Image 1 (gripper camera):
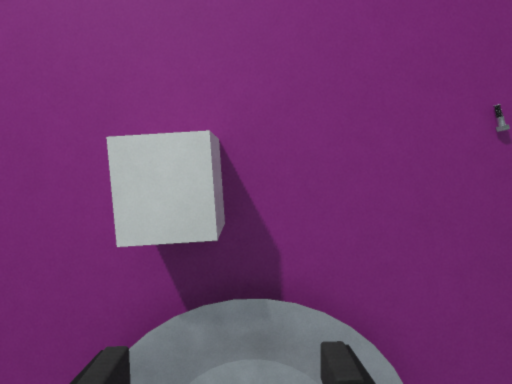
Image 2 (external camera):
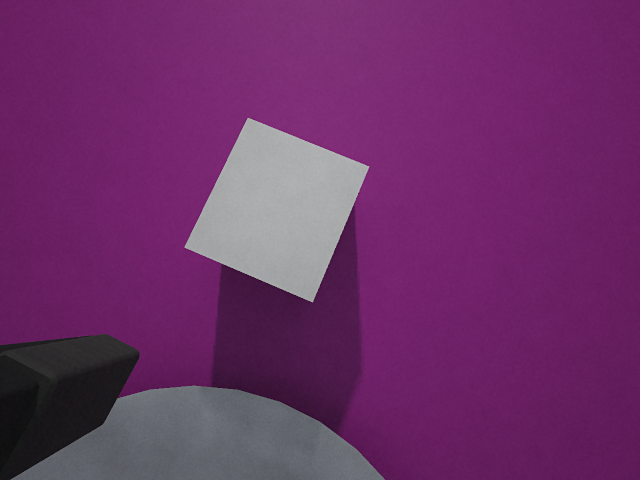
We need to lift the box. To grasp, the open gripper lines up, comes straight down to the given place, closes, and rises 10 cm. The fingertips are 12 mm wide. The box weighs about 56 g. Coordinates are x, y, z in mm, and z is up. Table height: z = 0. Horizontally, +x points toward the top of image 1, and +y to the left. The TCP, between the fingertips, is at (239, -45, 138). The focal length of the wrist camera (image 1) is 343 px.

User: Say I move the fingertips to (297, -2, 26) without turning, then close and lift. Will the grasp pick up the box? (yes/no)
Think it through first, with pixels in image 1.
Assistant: Open fingertips: (121, 187) and (224, 185)
Their height above the table: 26 mm
Way in: clear.
The fingers overlap it by 34 mm from their tips.
Width at the pads: 58 mm
Once gripped, the pads press on it head-on.
Weight: about 56 g
Center of mass: (174, 186), 2 mm horizontally from the middle of where it's gripped
The pads can hold that.
Answer: yes
